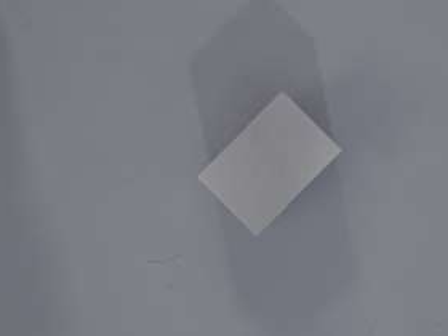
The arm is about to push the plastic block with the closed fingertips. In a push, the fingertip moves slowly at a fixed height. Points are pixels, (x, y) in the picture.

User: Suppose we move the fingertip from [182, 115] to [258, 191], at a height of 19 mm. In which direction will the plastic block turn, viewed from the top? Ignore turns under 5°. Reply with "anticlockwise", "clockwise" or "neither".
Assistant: anticlockwise
